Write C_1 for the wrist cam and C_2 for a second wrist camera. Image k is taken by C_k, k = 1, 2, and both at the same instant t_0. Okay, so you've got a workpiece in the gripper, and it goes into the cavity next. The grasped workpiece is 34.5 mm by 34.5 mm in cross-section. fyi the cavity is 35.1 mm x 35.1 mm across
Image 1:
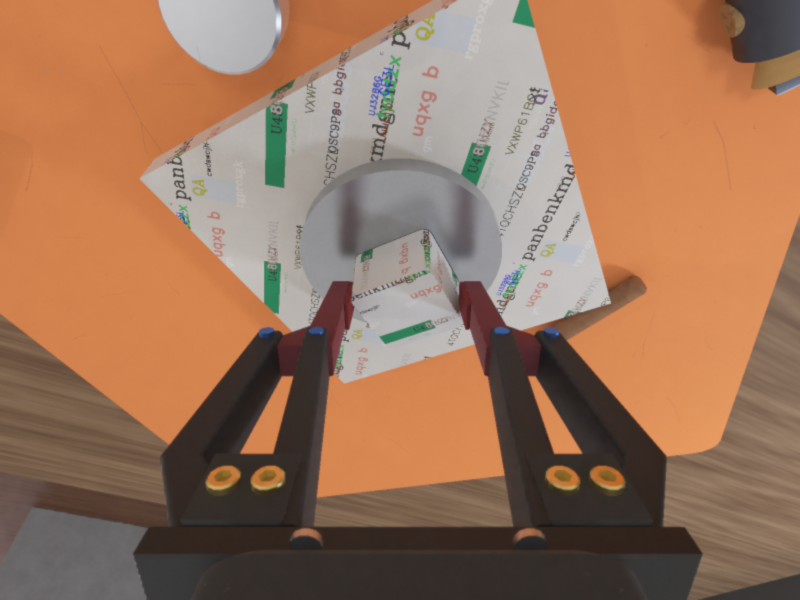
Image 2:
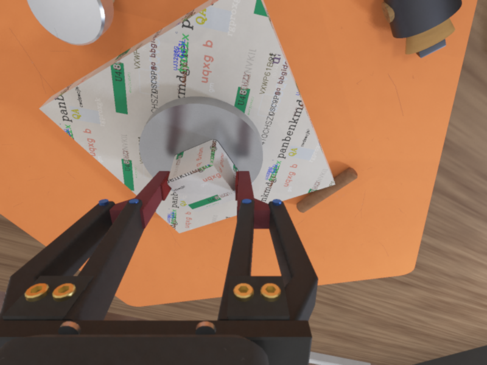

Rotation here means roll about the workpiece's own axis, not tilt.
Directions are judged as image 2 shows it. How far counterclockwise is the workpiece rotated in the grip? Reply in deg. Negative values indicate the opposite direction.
27
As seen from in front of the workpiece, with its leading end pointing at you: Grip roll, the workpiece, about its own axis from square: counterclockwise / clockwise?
clockwise
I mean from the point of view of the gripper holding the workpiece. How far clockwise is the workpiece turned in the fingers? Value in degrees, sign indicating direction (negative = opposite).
-27
